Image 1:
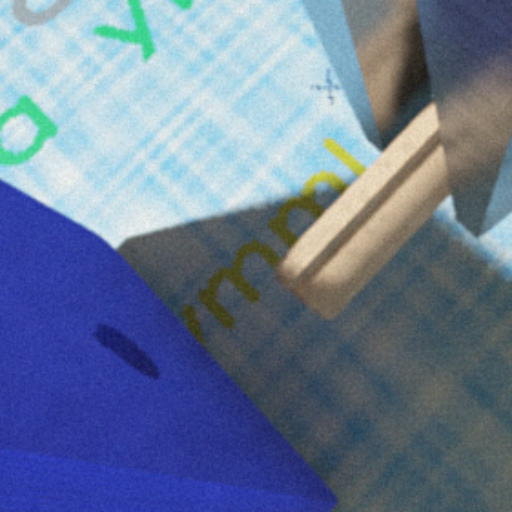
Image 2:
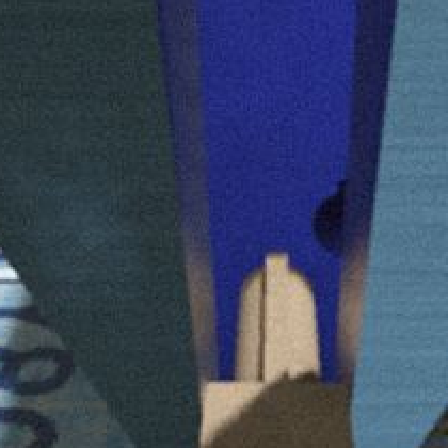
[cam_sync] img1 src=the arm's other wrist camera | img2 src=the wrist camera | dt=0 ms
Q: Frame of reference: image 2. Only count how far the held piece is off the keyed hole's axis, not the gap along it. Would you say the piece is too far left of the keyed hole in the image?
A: Yes
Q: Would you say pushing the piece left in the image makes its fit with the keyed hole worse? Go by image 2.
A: Yes
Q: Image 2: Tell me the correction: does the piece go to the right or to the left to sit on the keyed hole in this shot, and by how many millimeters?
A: To the right, 10 millimeters
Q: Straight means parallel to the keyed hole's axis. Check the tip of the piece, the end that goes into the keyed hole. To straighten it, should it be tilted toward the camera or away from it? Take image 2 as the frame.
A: Toward the camera
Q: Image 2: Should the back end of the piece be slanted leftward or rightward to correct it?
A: It should be slanted rightward.
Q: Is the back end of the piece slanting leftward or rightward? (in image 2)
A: It slants leftward.
